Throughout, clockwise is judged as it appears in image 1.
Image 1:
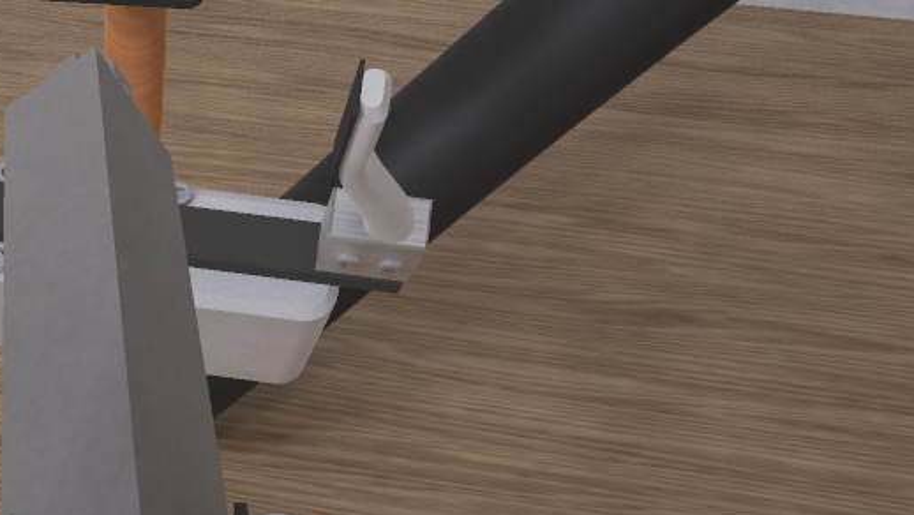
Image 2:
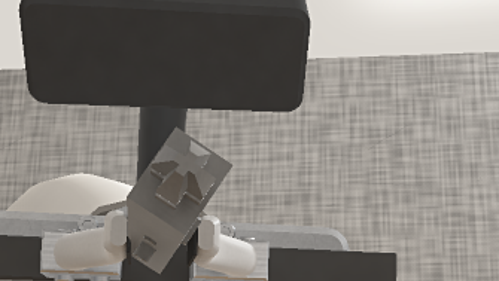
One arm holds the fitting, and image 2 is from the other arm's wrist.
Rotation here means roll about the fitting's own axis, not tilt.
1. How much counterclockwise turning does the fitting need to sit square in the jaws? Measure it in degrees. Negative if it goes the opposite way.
-31
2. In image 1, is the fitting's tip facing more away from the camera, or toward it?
Away
